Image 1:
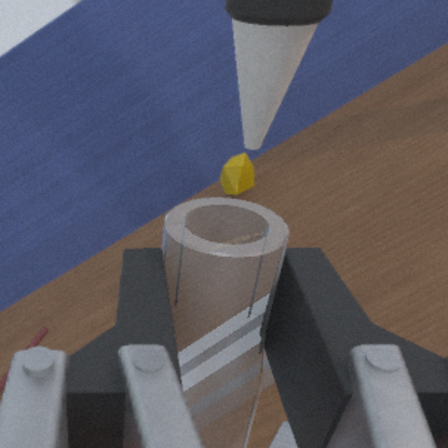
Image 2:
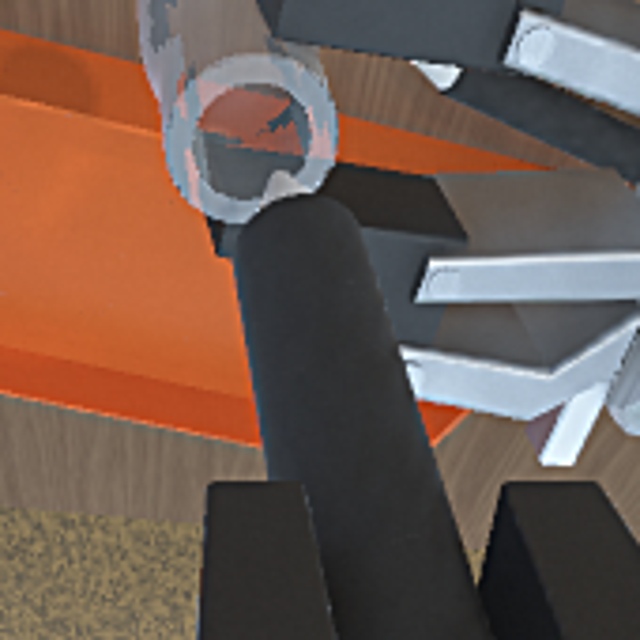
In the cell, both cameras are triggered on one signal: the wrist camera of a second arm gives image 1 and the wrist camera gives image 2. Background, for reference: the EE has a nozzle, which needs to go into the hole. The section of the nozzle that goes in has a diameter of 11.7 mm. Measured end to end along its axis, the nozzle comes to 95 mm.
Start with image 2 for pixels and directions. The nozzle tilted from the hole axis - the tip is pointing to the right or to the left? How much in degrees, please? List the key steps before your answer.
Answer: Tip at x=279, y=180
50 mm back along its center line: x=337, y=418
If it were straight, that would be at x=337, y=418
The difference has a component of 0.0 px to the left
At about 11.39 px/mm, that's 0.0 / 11.39 = 0.0 mm
Its back end leans asin(0.0 / 50) = 0° that way
=> 0°

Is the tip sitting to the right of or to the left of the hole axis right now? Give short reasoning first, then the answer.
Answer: Tip at x=279, y=180, hole at x=251, y=143
Gap along the axis ≈ 14.2 mm
Pushed straight in, it lands at x=267, y=131
Its miss has a component of 18.3 px to the right
Scale that way ≈ 8.25 px/mm
Offset = 18.3 / 8.25 = 2.2 mm
=> right

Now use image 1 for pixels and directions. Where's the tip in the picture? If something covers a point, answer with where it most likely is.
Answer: x=252, y=147

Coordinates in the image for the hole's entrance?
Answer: x=226, y=223

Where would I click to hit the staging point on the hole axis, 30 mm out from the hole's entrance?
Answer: x=256, y=33

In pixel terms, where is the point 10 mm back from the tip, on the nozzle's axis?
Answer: x=264, y=79

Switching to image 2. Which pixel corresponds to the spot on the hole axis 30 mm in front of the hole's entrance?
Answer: x=276, y=255

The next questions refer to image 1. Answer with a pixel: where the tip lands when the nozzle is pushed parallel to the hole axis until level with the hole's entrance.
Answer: x=237, y=227

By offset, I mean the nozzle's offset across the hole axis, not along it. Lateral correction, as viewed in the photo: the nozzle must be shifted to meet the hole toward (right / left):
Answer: Left

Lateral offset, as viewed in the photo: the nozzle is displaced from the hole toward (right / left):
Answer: Right
